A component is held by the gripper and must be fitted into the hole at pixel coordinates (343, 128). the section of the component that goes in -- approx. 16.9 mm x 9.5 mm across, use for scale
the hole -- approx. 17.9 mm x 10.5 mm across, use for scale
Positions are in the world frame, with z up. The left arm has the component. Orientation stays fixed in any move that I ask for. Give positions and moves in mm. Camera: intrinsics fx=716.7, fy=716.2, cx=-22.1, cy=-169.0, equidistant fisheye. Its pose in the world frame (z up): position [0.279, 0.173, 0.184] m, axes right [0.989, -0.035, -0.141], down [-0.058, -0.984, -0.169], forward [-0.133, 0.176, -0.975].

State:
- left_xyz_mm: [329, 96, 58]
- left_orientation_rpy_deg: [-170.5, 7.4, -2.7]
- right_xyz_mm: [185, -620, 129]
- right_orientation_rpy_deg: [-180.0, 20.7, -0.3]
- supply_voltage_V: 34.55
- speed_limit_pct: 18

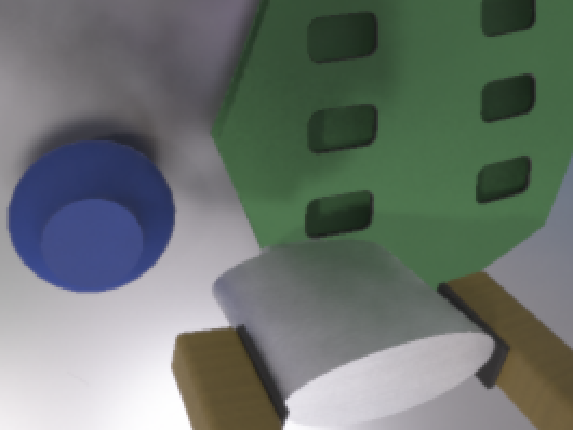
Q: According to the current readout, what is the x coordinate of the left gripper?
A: 329
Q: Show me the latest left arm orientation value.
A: [-170.5, 7.4, -2.7]
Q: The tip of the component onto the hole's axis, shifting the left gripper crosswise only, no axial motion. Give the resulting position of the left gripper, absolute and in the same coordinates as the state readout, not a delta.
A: [346, 122, 58]
